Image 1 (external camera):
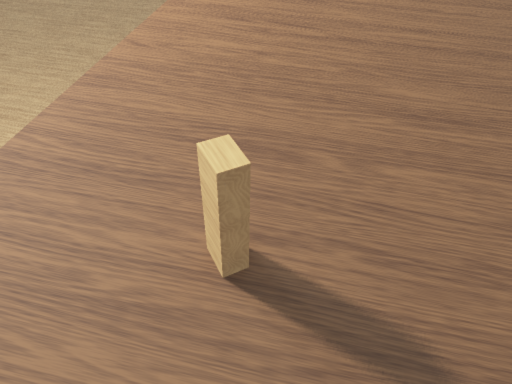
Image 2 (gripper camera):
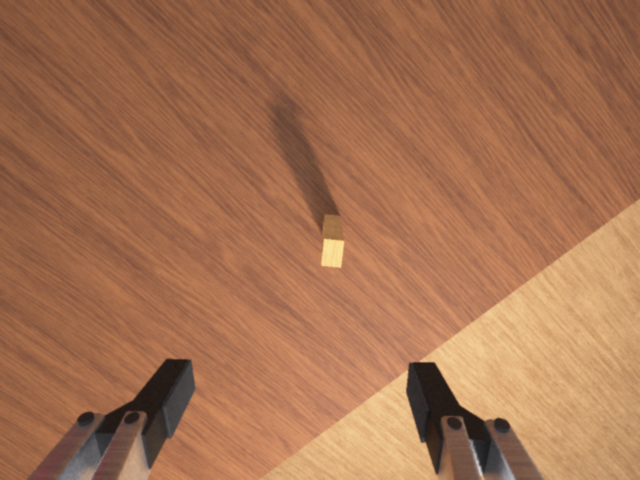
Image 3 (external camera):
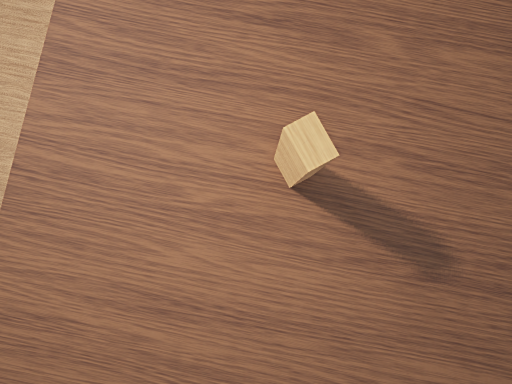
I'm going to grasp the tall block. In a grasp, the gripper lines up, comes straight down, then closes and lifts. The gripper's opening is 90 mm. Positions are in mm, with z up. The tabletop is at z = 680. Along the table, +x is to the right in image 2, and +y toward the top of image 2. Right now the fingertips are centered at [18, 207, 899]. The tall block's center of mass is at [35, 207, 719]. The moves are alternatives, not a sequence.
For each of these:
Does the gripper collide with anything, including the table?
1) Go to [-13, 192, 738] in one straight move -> Yes
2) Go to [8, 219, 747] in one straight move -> No
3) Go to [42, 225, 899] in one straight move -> No
